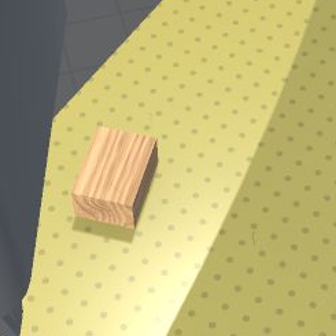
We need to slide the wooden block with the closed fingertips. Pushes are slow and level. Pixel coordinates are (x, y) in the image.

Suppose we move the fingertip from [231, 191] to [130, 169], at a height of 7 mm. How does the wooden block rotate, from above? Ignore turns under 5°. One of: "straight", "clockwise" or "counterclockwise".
counterclockwise
